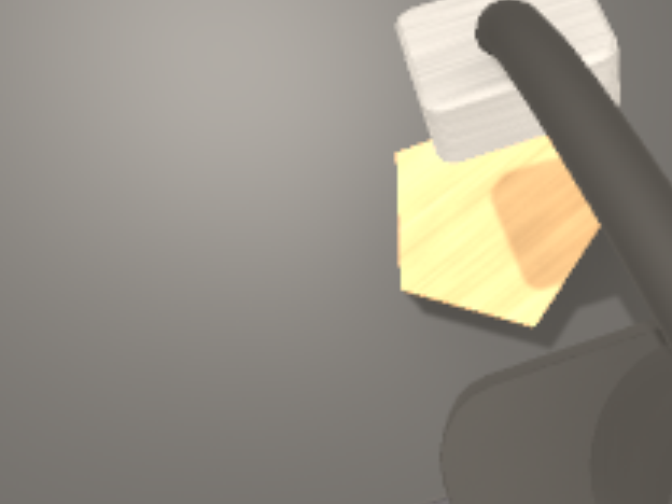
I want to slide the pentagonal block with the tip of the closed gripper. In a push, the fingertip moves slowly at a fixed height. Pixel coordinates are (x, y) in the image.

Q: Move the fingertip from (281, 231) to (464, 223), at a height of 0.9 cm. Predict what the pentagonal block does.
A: It slides along with almost no turn.
